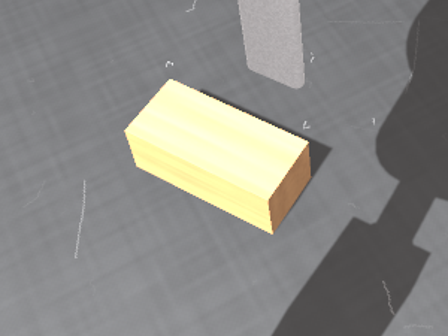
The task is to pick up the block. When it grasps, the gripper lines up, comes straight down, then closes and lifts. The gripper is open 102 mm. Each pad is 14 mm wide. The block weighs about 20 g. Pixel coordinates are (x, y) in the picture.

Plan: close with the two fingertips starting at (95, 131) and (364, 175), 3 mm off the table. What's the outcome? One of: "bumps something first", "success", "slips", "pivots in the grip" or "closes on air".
success
